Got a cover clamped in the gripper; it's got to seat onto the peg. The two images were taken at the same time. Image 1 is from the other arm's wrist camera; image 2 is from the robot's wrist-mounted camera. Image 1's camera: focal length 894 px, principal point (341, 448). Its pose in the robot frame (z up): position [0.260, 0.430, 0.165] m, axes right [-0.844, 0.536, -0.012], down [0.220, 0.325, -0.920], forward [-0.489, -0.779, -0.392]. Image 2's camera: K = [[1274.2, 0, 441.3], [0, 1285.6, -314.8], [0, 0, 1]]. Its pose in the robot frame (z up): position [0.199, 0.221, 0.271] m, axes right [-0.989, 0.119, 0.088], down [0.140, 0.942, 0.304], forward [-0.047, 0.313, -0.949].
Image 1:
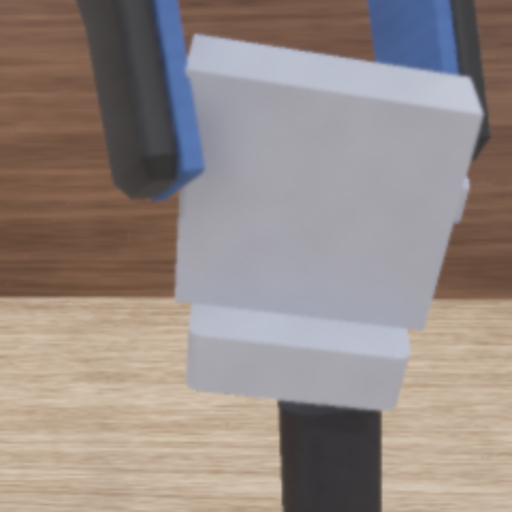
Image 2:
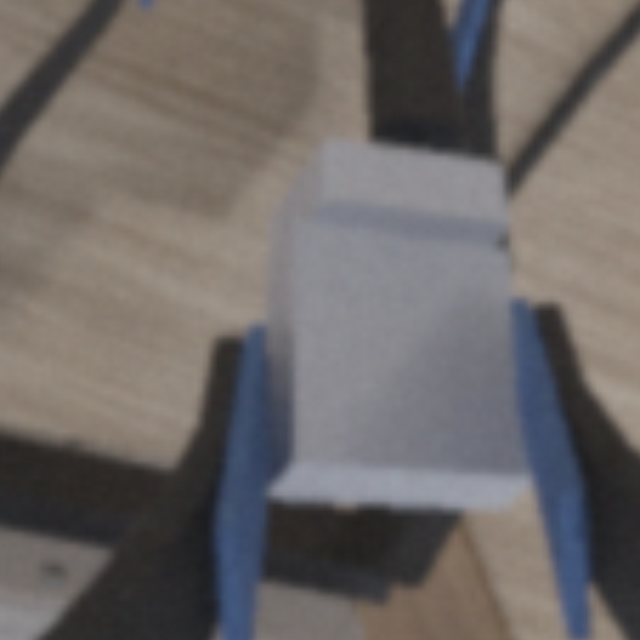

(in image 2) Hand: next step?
Tilt the cover's back end 22° towards the camera, pivoting on its leading end. Twist it 13° counterclockwise, as seen from its back end. Move the cover 5.1 mm right. Then guide it straight on.
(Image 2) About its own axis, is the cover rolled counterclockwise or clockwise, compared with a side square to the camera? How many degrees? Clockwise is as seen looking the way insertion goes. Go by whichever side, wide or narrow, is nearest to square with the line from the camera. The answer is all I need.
Clockwise, 25°
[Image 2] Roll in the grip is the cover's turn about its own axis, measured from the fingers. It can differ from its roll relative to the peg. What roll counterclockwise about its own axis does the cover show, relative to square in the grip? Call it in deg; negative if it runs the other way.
-24
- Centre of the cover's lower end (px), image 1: (292, 347)
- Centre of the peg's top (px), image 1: (330, 399)
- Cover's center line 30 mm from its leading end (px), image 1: (329, 116)
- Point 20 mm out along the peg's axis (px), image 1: (327, 246)
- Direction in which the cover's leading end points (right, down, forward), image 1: [-0.16, 0.72, 0.67]
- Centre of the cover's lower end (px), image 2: (384, 192)
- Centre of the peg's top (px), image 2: (419, 149)
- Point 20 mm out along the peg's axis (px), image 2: (430, 256)
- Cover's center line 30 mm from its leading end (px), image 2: (400, 443)
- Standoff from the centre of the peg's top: 7.8 mm
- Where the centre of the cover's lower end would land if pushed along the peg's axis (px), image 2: (381, 153)
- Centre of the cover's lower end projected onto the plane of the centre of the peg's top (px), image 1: (294, 406)
